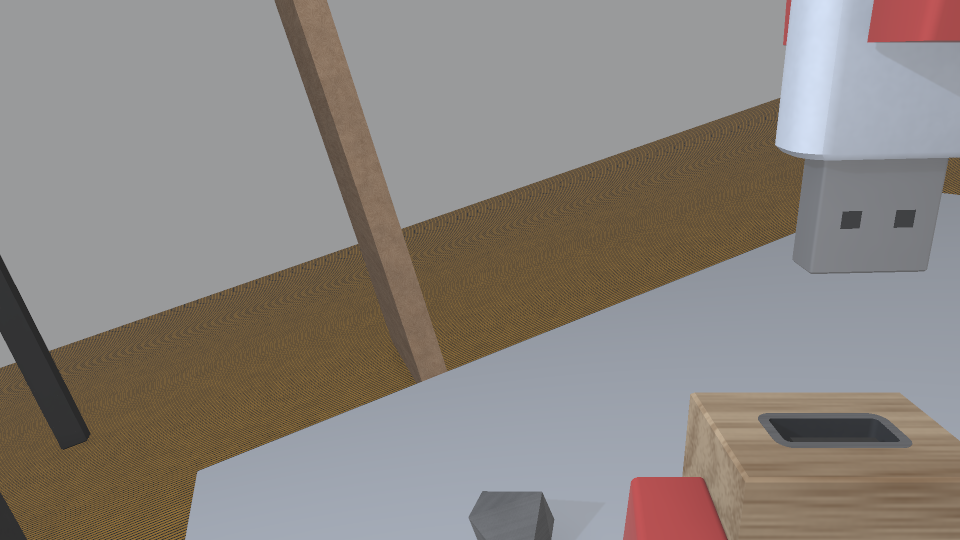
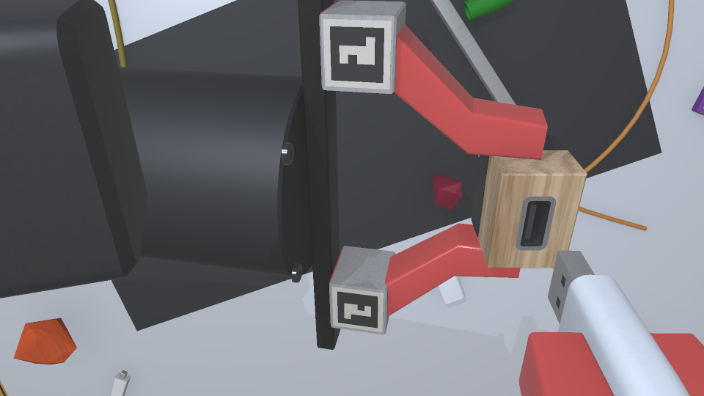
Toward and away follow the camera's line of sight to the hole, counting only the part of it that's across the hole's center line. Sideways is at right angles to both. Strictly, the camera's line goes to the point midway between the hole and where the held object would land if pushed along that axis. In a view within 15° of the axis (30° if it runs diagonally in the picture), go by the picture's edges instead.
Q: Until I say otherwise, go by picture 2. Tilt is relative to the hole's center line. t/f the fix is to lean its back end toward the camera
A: false
